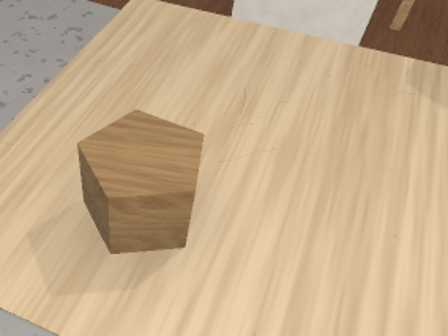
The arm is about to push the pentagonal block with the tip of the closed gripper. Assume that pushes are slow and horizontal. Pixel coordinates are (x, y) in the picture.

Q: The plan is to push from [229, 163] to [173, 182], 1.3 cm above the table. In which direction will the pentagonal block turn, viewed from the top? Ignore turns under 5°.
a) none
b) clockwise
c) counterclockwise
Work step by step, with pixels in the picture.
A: In the picture, it goes mostly left.
The center of mass is at [142, 184]. Projected to the push's height, it's at [142, 193].
The push's line passes through the center of mass.
Pushing left, through the center of mass, slides it with almost no turn.
Answer: a
